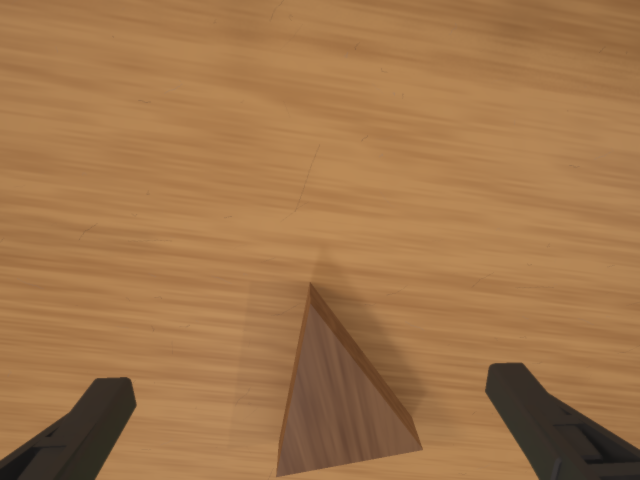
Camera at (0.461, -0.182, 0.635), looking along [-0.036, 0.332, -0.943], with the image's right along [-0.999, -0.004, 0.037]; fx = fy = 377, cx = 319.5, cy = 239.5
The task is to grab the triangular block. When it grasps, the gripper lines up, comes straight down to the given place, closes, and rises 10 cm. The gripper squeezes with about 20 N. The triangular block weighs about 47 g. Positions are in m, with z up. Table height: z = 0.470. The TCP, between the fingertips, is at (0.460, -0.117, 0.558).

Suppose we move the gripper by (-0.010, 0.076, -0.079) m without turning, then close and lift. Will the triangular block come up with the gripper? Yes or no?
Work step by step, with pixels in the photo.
Open fingertips: (243, 401) and (413, 394)
Their height above the table: 0.008 m
Way in: clear.
The fingers overlap it by 0.013 m from their tips.
Width at the pads: 0.054 m
Once gripped, the pads press on it about 20° from head-on.
Weight: about 47 g
Center of mass: (336, 400), 0.002 m horizontally from the middle of where it's gripped
The pads can hold that.
Answer: Yes

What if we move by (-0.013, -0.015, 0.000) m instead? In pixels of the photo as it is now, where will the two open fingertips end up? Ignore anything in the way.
(182, 337) and (549, 324)
